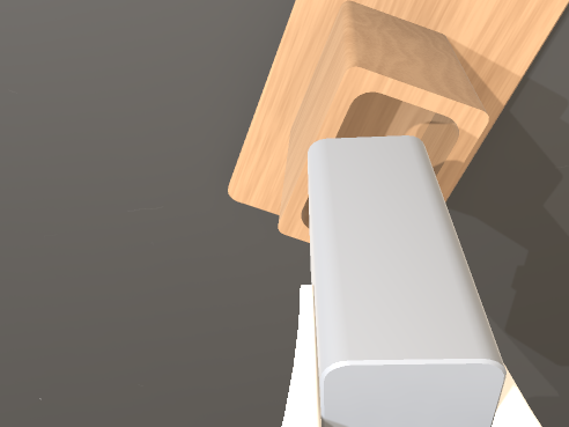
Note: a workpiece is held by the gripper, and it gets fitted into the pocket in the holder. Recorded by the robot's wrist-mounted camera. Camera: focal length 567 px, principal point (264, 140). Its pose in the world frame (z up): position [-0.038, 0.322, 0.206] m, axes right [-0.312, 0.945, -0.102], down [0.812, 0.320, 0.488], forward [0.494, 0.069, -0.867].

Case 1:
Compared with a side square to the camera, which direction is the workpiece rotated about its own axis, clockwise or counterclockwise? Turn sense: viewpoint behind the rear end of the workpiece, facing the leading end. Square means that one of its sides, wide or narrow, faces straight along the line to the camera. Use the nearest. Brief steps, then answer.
Across its leading end, its midline runs from (310, 212) to (416, 209)
Square to the camera, that would run from (311, 218) to (416, 203)
So it's rolled about 9° clockwise
So: clockwise
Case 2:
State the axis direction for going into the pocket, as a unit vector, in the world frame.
[0.00, 0.00, -1.00]
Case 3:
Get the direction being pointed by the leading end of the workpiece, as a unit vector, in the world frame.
[-0.05, -0.09, -0.99]
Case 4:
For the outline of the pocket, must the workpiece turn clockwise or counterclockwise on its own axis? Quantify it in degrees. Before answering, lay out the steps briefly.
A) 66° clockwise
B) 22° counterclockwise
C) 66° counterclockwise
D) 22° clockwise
Across its leading end, its midline runs from (310, 212) to (416, 209)
Matched to the pocket, that would run from (314, 197) to (410, 224)
So it's rolled about 22° counterclockwise
So: D
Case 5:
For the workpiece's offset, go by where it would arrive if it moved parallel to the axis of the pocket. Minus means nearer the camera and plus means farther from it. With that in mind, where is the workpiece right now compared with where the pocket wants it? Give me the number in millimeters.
-2.6 mm
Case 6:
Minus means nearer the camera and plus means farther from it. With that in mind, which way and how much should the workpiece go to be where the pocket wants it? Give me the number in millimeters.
+2.6 mm
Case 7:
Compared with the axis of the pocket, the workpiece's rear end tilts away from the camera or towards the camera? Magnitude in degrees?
away, 5°
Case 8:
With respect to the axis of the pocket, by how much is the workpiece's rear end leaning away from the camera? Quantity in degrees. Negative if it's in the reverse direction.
+5
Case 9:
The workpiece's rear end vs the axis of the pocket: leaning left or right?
right
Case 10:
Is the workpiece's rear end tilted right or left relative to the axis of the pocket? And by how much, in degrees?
right, 3°
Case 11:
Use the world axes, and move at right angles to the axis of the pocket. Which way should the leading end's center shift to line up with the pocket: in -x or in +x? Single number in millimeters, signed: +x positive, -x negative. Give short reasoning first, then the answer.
Move right ≈ 4.0 mm, along [-0.47, 0.88, 0.00]
Move away from the camera ≈ 2.6 mm, along [0.88, 0.47, 0.00]
x: 4.0 × -0.47 + 2.6 × 0.88 = 0.4 mm
So: +0.4
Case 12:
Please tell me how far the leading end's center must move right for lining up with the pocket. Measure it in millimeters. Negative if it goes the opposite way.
+4.0
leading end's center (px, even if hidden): (363, 211)
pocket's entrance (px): (375, 177)
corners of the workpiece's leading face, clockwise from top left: (308, 139), (424, 135), (409, 271), (312, 274)
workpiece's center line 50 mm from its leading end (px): (397, 406)
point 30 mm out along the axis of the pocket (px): (384, 250)
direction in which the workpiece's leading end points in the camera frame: [0.03, -0.56, 0.83]
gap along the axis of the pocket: 18.2 mm
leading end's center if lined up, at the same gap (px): (380, 218)
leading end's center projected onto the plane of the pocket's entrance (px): (359, 171)
